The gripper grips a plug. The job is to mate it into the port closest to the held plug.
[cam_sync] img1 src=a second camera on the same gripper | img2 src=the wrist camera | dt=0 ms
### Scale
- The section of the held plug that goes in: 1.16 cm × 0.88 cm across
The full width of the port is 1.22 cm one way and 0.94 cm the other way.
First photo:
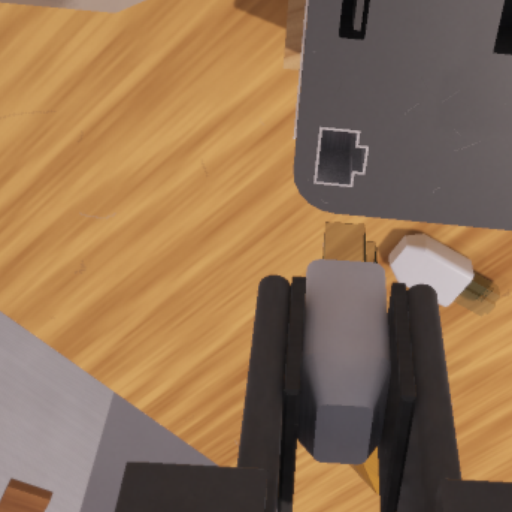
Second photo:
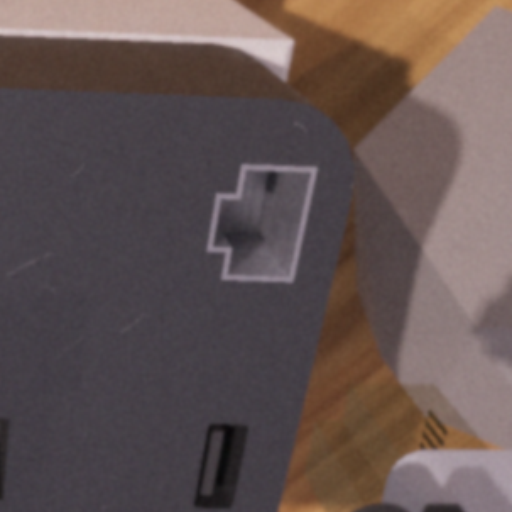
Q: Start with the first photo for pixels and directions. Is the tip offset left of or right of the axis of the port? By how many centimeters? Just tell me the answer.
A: Right, 0.1 cm

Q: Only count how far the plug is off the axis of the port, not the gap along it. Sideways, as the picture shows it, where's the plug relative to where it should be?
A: Too far right

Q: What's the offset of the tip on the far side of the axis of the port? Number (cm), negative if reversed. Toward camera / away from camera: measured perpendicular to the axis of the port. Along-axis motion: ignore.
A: -0.5

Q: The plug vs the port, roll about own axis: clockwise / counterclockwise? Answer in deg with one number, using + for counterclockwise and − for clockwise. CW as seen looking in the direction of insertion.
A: +2

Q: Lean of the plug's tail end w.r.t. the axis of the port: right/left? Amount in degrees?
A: 0°
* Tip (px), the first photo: (342, 250)
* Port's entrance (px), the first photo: (336, 157)
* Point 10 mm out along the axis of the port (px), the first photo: (336, 182)
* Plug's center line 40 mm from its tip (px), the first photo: (342, 419)
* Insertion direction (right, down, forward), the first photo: [0.01, -0.61, 0.79]
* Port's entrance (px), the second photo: (268, 224)
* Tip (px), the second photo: (376, 446)
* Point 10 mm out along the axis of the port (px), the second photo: (292, 256)
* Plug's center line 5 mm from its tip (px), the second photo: (398, 479)
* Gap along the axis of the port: 4.1 cm
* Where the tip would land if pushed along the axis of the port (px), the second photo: (254, 264)
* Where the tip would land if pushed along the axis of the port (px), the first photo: (342, 137)

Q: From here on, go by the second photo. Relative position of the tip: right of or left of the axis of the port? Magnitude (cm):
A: Left, 0.1 cm
